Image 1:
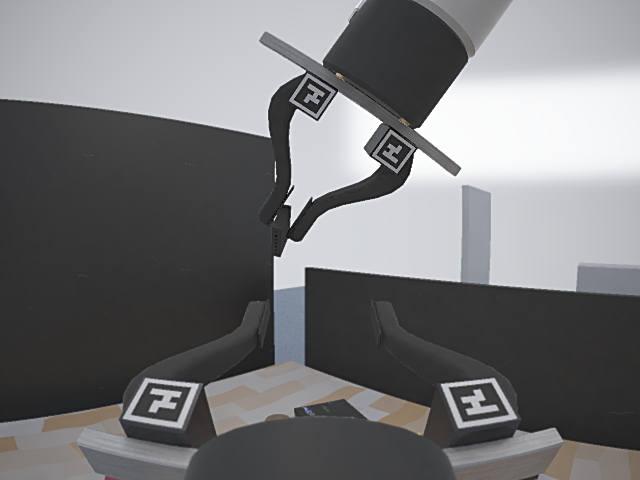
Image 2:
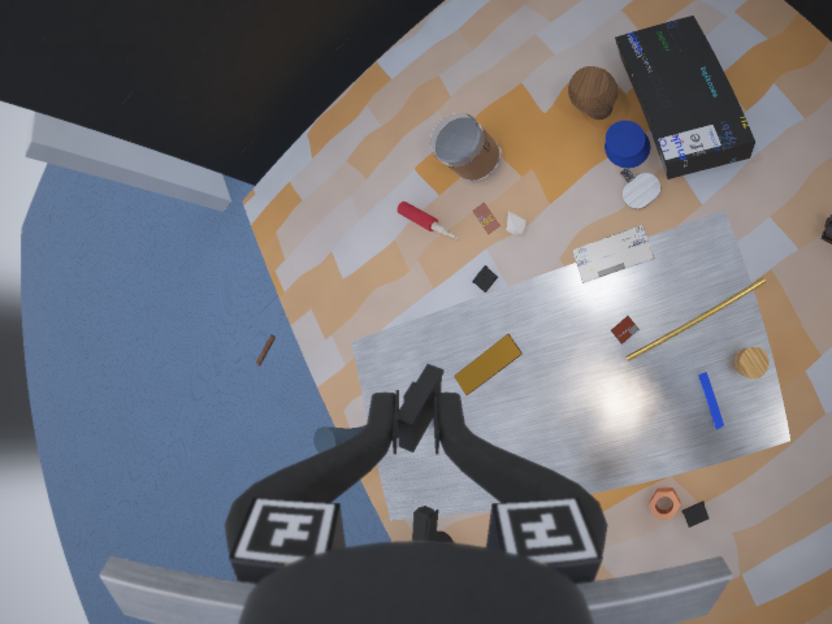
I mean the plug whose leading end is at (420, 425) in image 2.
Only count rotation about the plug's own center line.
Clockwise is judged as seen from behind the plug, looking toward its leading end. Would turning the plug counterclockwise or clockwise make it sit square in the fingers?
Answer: counterclockwise
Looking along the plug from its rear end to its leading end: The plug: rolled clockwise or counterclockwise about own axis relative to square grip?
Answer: clockwise
